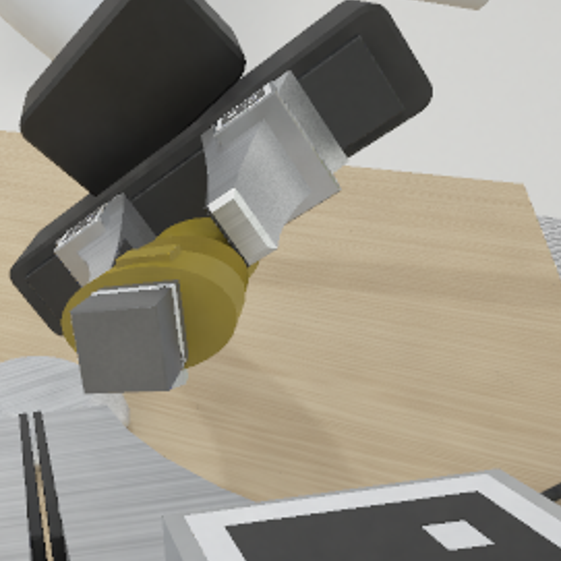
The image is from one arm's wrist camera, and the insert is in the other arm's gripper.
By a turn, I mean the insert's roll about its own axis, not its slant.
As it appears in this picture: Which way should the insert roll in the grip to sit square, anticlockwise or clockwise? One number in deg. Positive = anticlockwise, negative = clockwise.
+26

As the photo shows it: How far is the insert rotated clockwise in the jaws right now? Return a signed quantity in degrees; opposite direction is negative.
+26

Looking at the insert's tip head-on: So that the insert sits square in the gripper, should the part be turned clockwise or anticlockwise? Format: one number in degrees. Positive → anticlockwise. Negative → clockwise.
+26

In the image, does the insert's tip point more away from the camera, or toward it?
Toward
